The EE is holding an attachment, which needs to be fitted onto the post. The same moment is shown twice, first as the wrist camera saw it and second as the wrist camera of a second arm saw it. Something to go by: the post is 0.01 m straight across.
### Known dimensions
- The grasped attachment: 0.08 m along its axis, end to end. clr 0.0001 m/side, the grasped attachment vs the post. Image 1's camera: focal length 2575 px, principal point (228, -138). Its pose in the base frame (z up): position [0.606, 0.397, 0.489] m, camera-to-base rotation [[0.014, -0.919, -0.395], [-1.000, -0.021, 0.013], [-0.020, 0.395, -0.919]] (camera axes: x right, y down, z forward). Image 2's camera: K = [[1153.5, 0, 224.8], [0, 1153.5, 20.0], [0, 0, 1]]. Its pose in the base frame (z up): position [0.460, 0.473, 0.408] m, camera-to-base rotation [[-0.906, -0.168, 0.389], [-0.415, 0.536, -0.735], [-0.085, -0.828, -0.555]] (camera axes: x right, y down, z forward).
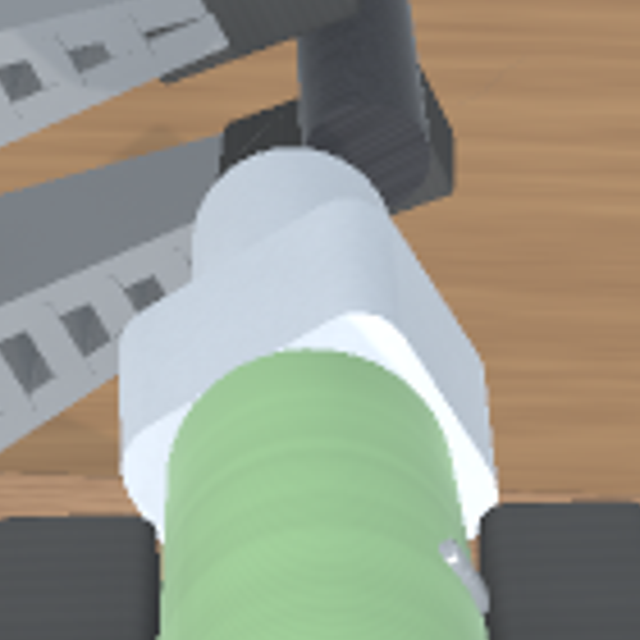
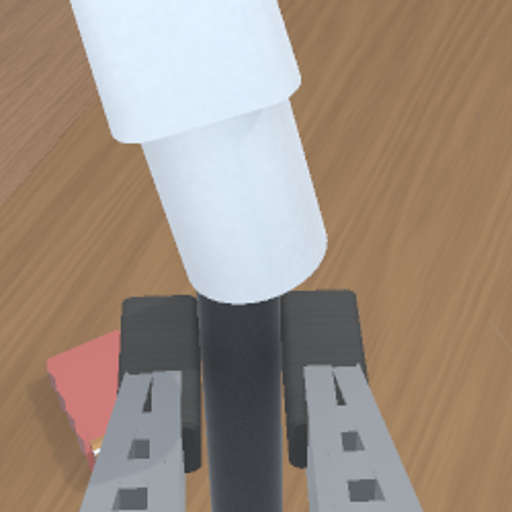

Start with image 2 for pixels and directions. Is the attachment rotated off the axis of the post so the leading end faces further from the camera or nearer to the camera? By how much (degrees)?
6° nearer
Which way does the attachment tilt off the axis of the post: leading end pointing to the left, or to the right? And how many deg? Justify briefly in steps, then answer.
Leading end at (257, 254)
30 mm back along its center line: (181, 14)
If it were straight, that would be at (250, 21)
The difference has a component of 69.9 px to the left
At about 10.64 px/mm, that's 69.9 / 10.64 = 6.6 mm
Its tail end leans asin(6.6 / 30) = 13° that way, so its leading end points to the right
Final answer: 13° right
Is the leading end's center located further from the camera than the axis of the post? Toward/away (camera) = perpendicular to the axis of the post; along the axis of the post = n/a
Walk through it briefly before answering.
Image 2: leading end at (257, 254), post at (236, 233)
Image 1: leading end at (292, 242), post at (366, 158)
Let g be the gap along the axis, d the offset away from image 2's camera, and s the offset to the right in image 2
s ≈ 2.2 mm
In image 2 it looks -2.3 mm out along the axis: 0.72 g + 0.7 d - 0.01 s = -2.3
In image 1 it looks -6.3 mm across the axis (right is positive): 0.95 d + 0.31 s = -6.3
Solving: g = 4.0 mm, d = -7.3 mm
Final answer: no
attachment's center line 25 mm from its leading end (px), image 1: (301, 371)
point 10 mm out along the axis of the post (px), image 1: (373, 230)
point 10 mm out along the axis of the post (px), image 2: (233, 166)
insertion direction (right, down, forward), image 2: [0.03, 0.83, 0.55]
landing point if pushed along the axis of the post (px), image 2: (257, 280)
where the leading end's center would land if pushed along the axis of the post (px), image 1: (291, 213)
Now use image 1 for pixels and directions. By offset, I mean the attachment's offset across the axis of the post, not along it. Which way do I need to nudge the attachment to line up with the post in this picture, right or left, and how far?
Right, 6.2 mm
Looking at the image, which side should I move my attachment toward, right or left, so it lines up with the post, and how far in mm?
Right, 6.2 mm
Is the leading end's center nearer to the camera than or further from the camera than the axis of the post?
further
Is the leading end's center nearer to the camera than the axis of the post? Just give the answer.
no
